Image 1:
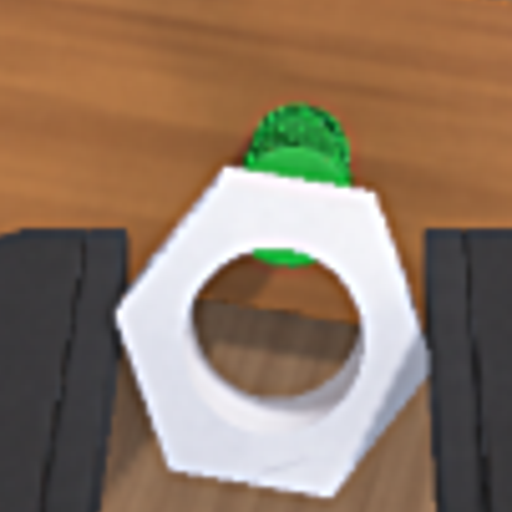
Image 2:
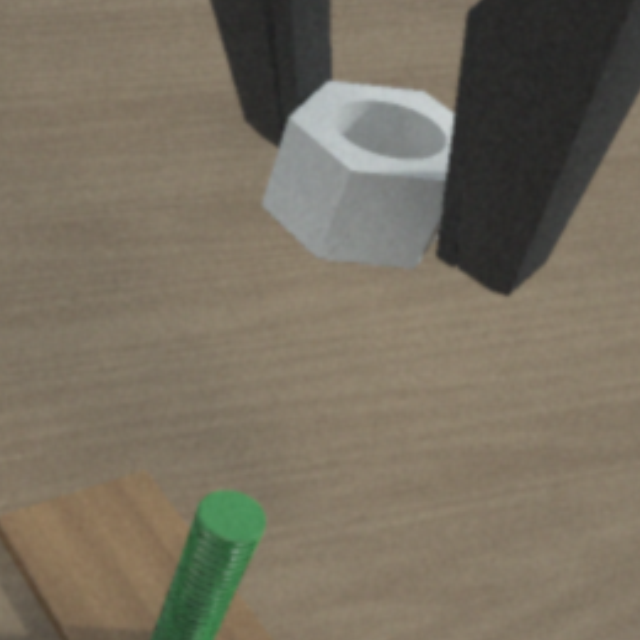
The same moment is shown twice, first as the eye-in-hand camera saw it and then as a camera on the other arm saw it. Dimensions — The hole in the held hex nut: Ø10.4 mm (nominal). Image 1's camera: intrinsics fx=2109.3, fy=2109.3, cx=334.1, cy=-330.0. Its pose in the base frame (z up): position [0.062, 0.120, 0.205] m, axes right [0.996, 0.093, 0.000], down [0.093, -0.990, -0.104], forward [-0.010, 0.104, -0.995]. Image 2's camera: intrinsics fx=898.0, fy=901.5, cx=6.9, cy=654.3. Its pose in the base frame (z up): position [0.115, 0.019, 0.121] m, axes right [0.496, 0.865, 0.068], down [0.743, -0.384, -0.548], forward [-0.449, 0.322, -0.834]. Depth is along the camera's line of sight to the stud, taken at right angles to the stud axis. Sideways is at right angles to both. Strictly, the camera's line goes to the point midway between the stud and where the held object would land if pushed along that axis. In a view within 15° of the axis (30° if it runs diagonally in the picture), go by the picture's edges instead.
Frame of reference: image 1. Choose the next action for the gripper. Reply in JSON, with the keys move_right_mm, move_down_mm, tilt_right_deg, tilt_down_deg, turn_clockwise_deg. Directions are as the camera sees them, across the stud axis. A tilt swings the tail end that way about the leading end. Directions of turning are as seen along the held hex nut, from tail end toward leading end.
{"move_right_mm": 0.0, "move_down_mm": 0.1, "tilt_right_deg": 0, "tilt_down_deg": 0, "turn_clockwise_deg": 0}
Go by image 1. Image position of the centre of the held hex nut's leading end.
(277, 311)
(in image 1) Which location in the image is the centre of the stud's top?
(291, 207)
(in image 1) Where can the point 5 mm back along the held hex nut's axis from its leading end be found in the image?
(275, 327)
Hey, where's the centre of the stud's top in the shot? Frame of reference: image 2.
(232, 514)
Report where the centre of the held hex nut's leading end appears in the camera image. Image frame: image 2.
(353, 218)
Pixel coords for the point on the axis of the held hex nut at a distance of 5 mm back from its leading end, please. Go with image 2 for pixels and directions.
(373, 167)
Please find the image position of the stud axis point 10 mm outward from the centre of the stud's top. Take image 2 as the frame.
(253, 461)
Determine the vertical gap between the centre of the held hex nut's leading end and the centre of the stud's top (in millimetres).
43.0
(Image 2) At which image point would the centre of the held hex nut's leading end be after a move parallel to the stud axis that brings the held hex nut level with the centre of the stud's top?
(232, 513)
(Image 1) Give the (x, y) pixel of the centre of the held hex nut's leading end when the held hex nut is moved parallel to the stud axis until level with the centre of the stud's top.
(291, 206)
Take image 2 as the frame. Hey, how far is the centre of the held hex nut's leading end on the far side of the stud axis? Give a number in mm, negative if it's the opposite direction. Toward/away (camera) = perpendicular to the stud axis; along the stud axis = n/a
+0.1
